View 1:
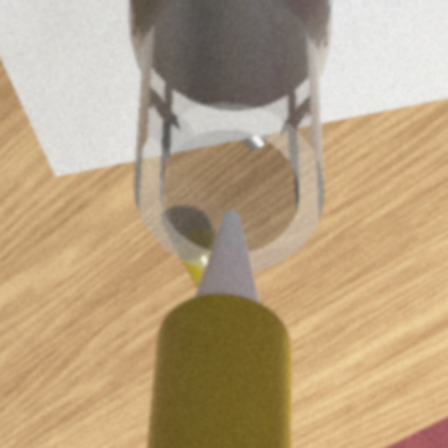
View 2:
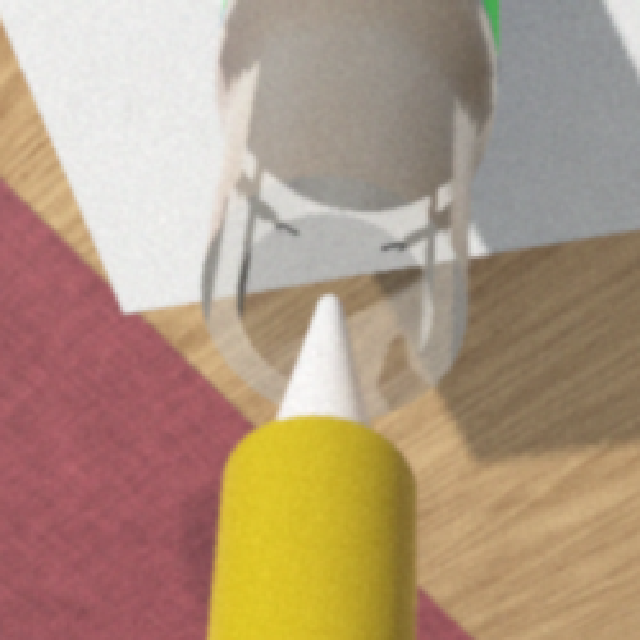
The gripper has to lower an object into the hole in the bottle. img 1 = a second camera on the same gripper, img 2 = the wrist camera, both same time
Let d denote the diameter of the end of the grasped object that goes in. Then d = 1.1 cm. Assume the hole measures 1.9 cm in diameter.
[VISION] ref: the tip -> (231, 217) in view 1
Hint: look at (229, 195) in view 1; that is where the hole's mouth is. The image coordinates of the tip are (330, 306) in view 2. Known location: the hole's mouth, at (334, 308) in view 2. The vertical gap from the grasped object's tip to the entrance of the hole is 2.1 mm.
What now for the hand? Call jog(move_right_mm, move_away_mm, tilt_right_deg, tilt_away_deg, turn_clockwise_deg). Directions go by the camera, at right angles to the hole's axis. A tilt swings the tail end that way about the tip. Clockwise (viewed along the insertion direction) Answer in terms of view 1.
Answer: jog(-0.3, -1.7, 2, 2, 0)
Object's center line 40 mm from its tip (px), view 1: (219, 444)
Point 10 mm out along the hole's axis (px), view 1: (229, 248)
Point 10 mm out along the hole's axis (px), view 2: (327, 376)
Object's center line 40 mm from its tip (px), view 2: (313, 630)
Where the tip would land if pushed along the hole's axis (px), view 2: (331, 292)
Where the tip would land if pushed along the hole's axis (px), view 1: (231, 206)
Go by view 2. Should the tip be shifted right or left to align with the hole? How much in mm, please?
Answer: Right, 0.4 mm
